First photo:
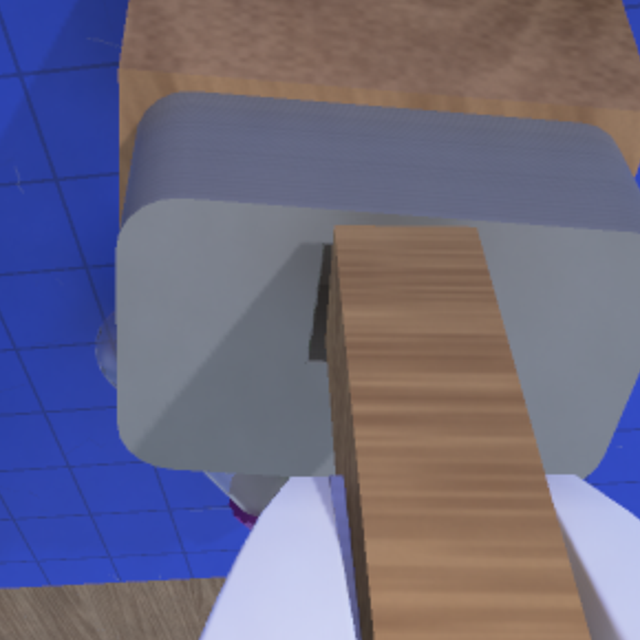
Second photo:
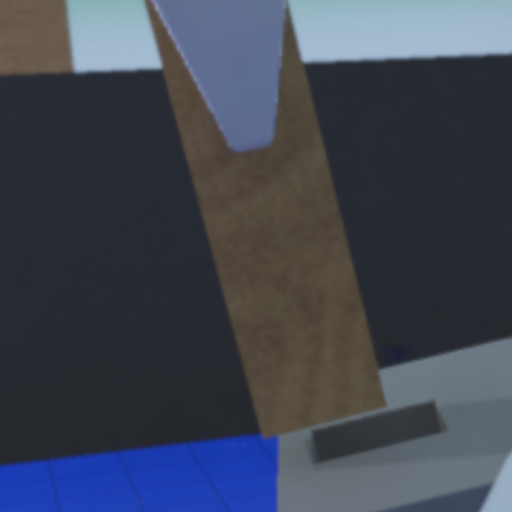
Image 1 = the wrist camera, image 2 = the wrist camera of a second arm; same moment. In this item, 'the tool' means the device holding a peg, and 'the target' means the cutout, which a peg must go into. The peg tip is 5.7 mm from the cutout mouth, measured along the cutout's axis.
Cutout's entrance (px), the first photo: (384, 310)
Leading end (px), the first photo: (397, 286)
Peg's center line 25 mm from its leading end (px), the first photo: (415, 396)
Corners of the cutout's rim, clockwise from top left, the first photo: (325, 245), (468, 255), (439, 370), (308, 361)
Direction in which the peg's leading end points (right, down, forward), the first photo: [0.00, -0.71, 0.71]
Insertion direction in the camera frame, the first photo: [0.00, -0.71, 0.71]
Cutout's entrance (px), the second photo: (376, 430)
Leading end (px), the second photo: (319, 409)
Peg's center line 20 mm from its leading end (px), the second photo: (288, 289)
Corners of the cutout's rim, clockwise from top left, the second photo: (311, 429), (433, 399), (447, 430), (314, 463)
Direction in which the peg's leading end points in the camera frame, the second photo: [0.22, 0.93, 0.28]
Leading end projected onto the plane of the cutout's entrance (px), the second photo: (328, 442)
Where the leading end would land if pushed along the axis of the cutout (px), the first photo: (394, 265)
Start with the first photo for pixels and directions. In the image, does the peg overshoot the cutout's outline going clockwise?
No.
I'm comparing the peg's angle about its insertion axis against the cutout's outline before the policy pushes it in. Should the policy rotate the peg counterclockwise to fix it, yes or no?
No.
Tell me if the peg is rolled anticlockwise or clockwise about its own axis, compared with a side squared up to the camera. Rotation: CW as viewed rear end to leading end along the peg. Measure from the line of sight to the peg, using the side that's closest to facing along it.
Clockwise
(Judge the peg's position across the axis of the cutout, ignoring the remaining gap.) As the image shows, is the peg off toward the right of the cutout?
Yes
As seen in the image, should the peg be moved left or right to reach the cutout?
Left
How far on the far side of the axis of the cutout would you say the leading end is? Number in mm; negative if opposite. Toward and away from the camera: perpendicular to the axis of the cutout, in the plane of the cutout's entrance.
-7.8
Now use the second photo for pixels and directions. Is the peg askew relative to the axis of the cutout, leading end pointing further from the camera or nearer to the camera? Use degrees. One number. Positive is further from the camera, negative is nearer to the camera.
0
